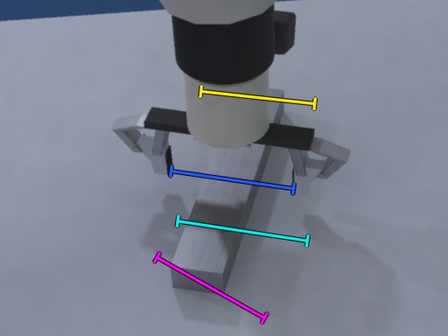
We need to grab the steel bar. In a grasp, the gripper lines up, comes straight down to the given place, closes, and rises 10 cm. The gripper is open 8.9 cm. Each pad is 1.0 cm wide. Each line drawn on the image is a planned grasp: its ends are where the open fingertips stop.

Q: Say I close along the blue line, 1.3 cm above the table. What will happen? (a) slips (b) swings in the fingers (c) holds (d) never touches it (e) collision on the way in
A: c
